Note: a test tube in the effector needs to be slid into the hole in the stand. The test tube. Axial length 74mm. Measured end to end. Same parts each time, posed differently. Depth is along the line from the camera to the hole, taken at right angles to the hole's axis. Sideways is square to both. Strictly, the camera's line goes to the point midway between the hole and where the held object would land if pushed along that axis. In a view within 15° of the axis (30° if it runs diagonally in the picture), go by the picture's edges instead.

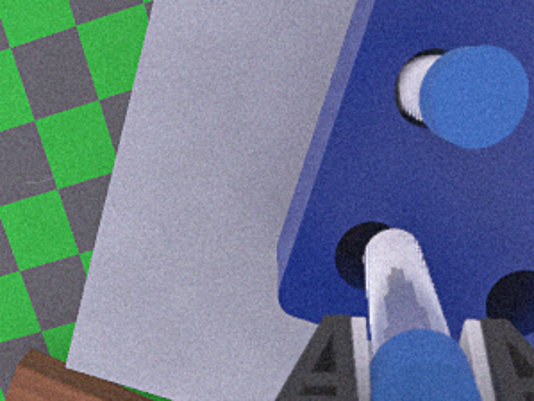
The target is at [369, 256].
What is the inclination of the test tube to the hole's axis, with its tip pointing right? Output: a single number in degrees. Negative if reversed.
3
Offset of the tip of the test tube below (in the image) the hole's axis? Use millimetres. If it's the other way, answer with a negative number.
0
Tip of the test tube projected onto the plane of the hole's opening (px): [391, 255]

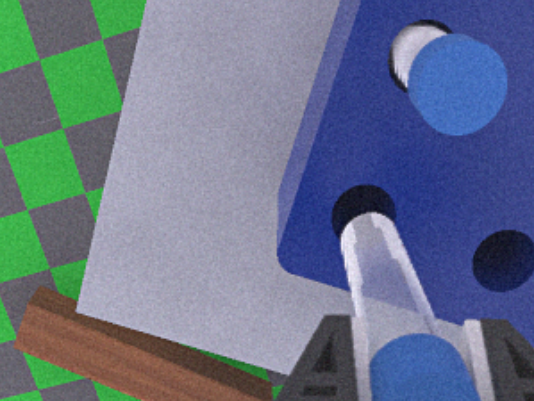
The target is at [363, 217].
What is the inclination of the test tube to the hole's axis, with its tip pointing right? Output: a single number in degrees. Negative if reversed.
-1
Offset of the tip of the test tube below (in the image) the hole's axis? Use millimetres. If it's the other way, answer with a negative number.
0
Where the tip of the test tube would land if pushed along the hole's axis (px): [362, 219]

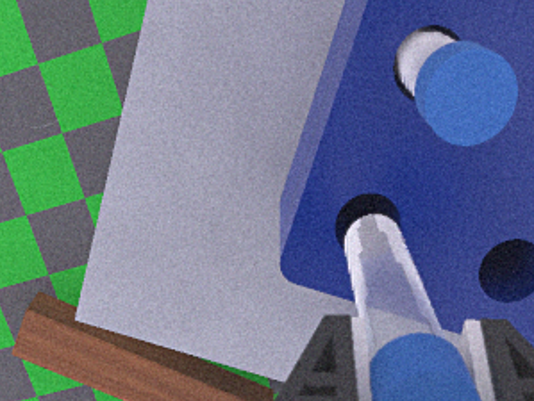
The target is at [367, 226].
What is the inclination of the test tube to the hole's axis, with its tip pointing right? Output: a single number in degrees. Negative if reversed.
0
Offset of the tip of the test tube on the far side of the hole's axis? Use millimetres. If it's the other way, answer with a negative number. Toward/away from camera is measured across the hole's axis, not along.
0
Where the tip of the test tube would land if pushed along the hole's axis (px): [367, 226]

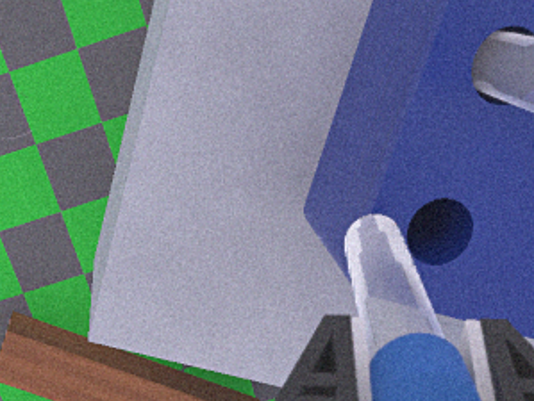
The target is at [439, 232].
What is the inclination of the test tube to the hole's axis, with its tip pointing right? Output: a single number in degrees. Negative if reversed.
9
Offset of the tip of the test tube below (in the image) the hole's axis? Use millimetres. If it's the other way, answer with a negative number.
0
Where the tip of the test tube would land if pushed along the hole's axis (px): [366, 234]

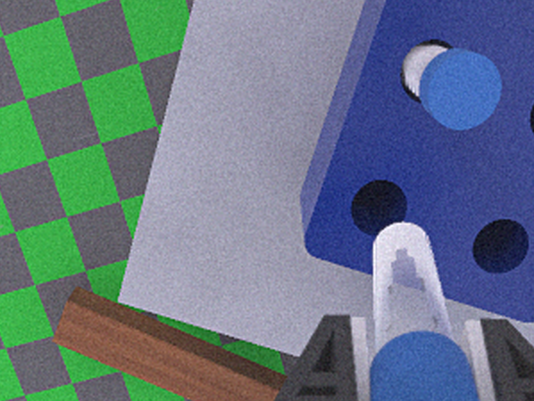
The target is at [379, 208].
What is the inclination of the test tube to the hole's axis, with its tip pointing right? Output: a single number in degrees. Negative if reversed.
4
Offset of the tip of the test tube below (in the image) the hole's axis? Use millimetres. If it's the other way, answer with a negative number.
-2
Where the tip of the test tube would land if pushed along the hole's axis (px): [377, 197]
